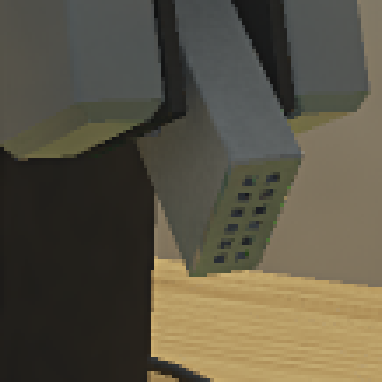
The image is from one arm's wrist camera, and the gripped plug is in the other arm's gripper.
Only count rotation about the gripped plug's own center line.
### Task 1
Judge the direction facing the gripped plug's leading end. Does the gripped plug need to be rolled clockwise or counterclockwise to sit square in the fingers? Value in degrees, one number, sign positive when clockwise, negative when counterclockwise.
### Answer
5
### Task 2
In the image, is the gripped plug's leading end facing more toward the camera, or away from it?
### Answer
Toward
